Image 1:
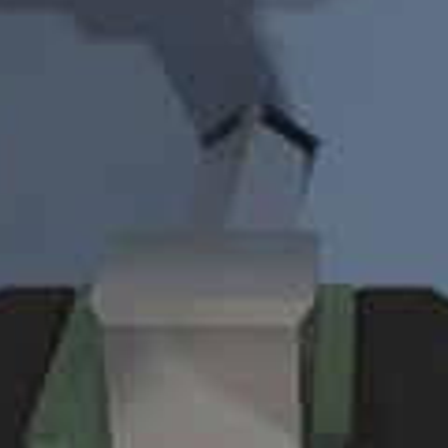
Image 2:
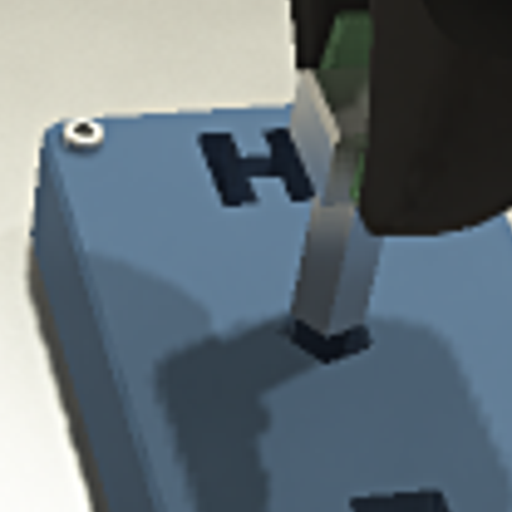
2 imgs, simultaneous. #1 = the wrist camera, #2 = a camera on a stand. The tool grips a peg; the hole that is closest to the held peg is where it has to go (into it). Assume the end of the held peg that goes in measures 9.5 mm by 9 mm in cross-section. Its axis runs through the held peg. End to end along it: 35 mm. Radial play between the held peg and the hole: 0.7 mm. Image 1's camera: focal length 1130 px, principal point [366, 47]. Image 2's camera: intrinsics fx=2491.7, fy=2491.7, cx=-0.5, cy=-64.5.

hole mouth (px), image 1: [259, 158]
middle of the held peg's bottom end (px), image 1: [255, 168]
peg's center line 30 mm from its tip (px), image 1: [214, 357]
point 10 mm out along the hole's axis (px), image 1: [249, 206]
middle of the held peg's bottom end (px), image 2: [327, 309]
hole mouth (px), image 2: [327, 329]
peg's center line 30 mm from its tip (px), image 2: [366, 132]
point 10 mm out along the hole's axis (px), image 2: [339, 273]
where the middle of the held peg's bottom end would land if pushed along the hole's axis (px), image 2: [322, 329]
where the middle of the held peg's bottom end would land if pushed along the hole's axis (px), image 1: [259, 152]
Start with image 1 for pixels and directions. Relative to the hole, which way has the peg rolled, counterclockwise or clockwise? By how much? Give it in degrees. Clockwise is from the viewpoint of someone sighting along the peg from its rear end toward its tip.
0°
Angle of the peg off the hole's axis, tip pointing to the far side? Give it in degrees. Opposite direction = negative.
0
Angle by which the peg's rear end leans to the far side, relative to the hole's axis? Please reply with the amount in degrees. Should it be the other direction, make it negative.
0
